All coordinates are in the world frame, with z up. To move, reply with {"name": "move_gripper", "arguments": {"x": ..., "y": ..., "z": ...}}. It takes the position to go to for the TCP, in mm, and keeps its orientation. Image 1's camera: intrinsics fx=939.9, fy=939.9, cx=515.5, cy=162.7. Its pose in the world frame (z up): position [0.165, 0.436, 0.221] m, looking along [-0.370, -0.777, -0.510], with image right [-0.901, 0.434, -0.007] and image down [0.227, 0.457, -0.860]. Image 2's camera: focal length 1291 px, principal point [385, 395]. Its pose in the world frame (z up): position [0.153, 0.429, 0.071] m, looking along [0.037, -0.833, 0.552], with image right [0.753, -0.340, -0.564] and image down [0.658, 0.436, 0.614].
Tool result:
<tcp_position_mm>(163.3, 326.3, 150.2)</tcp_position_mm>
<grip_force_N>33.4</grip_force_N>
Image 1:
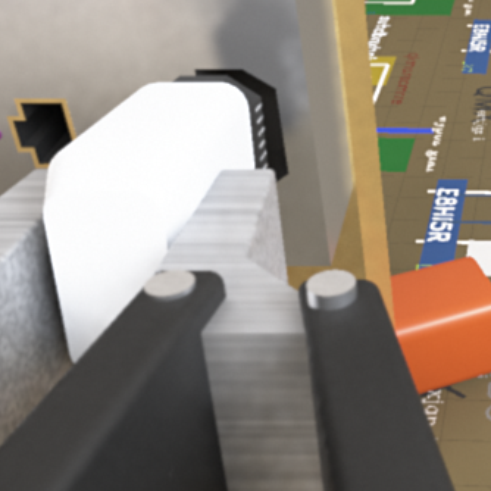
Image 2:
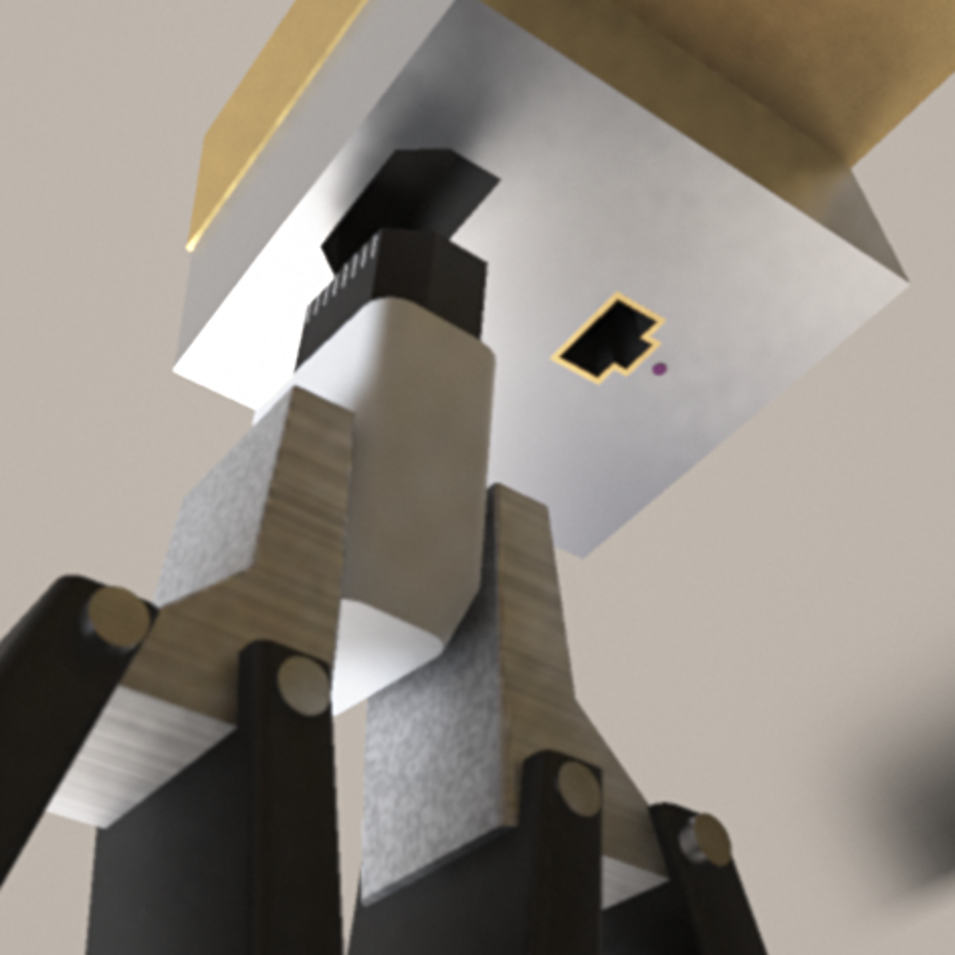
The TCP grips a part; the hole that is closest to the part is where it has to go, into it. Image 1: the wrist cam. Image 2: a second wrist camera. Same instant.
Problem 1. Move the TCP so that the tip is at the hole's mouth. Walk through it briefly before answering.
Now at (163.3, 326.3, 150.2)
Move by (-4.2, -9.1, -3.1)
x: 163.3 - 4.2 = 159.1
y: 326.3 - 9.1 = 317.2
z: 150.2 - 3.1 = 147.1
Answer: {"name": "move_gripper", "arguments": {"x": 159.1, "y": 317.2, "z": 147.1}}
